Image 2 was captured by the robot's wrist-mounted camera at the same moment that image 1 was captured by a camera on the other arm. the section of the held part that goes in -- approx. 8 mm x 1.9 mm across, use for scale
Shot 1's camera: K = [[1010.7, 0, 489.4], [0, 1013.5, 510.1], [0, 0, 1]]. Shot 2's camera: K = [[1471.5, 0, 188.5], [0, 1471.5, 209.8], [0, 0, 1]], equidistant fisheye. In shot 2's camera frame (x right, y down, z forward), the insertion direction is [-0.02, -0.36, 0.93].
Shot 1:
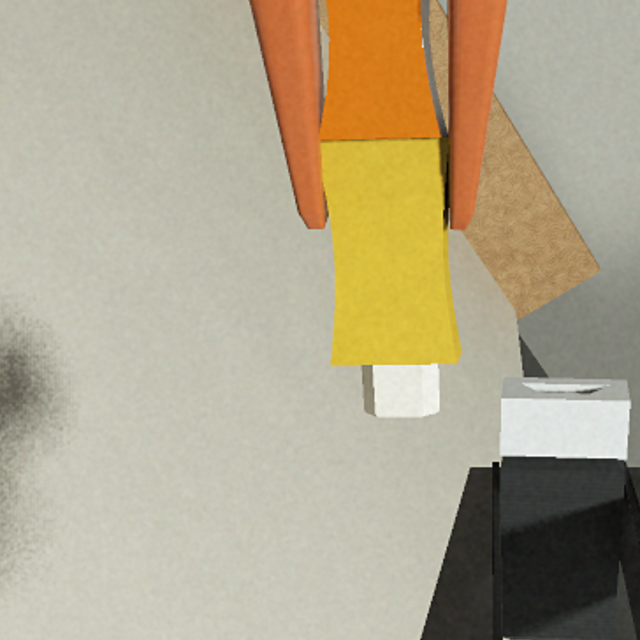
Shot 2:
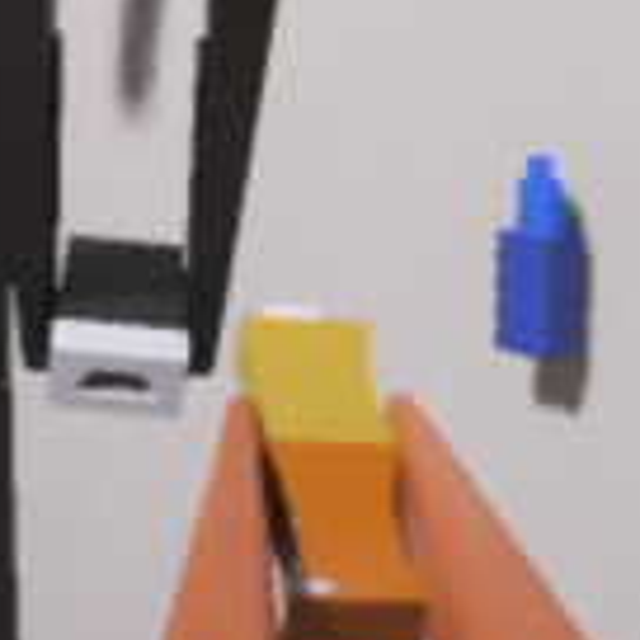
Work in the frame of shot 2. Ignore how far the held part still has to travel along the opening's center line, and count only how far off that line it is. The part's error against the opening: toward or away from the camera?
Toward

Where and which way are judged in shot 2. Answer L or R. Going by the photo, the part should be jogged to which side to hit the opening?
L

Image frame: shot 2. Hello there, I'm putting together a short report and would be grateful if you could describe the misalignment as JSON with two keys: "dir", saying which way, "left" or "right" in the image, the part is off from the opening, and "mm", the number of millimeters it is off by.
{"dir": "right", "mm": 18.6}

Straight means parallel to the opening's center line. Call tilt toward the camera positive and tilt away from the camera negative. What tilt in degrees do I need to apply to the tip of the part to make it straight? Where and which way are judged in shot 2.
-8°

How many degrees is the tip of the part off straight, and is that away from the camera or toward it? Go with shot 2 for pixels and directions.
8°, toward the camera
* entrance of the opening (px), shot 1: [565, 388]
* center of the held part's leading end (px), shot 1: [400, 414]
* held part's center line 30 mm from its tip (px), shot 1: [384, 102]
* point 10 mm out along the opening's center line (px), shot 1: [568, 300]
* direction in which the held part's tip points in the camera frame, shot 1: [0.02, 0.94, 0.33]
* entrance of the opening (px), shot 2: [116, 384]
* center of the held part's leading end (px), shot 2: [294, 313]
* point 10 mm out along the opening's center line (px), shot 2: [114, 432]
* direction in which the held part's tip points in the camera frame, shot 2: [-0.04, -0.48, 0.87]
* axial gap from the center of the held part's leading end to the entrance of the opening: 0.4 mm
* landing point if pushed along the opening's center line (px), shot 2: [294, 311]
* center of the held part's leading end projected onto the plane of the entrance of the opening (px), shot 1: [401, 418]
